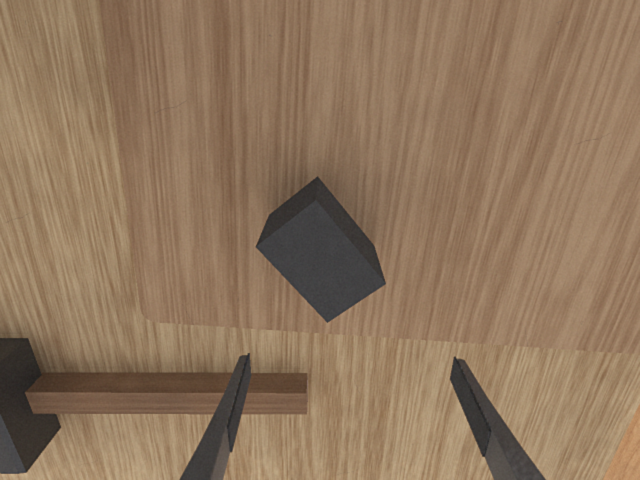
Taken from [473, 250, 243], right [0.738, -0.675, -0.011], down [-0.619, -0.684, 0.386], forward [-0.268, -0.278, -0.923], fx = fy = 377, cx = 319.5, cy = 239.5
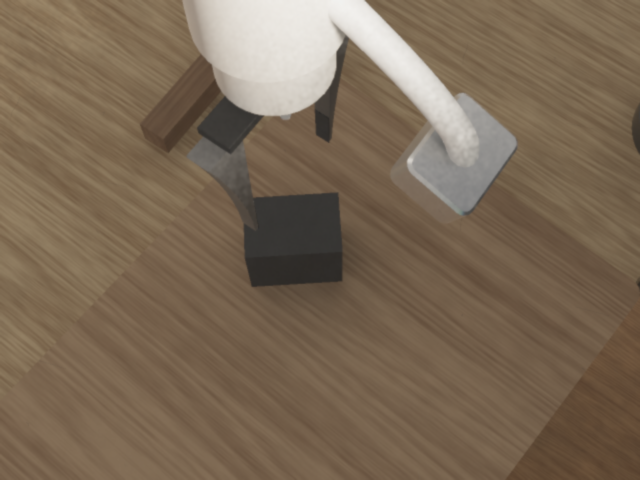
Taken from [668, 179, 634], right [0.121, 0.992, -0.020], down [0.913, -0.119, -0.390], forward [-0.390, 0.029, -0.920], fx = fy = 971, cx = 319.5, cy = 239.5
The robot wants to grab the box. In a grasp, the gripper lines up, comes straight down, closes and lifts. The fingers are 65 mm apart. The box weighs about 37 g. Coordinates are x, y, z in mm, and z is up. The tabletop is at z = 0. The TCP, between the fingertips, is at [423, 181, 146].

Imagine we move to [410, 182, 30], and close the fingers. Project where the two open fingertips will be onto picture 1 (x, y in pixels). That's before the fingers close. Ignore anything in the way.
[268, 244] and [373, 246]

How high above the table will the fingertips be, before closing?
30 mm

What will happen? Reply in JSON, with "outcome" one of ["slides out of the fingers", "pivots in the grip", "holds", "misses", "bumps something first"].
{"outcome": "holds"}
